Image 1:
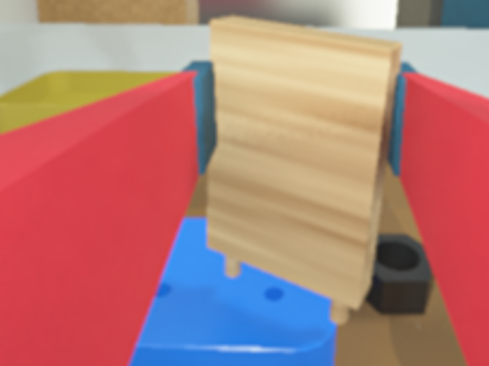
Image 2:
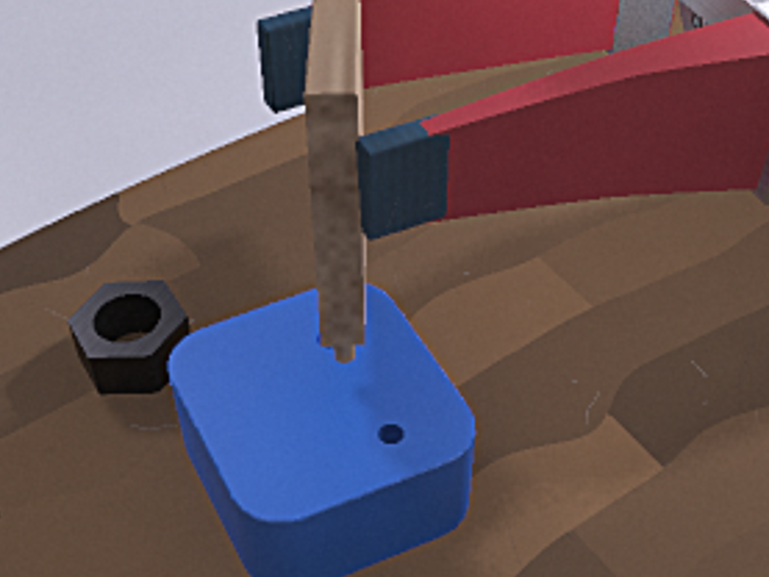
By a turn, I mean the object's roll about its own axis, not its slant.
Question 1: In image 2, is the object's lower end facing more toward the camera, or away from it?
Away
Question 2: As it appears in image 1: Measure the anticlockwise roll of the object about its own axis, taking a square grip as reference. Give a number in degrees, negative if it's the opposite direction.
-26
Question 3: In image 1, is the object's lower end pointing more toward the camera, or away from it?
Away
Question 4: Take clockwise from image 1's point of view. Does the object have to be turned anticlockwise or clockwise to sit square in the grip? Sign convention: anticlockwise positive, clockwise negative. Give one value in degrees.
26
